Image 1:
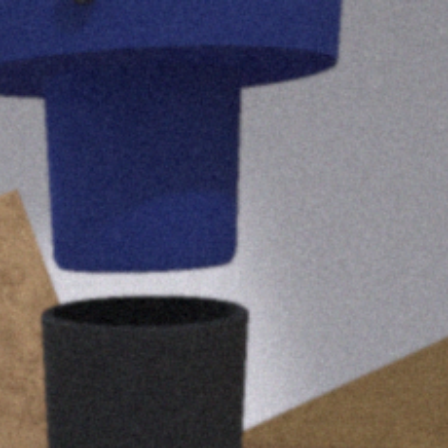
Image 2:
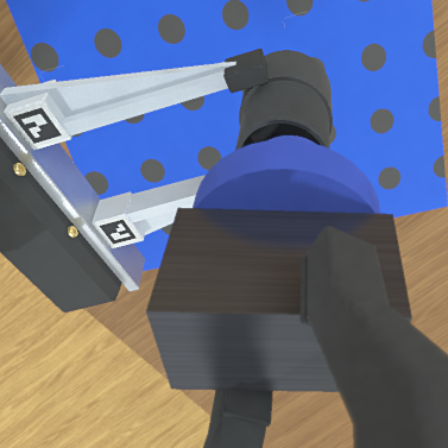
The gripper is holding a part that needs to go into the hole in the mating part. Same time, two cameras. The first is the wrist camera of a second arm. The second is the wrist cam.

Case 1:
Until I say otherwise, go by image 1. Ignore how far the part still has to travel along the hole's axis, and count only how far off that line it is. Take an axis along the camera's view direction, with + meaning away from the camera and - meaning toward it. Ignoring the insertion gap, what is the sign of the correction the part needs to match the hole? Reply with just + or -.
-
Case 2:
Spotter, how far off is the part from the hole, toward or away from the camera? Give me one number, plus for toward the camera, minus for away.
-3.2 mm
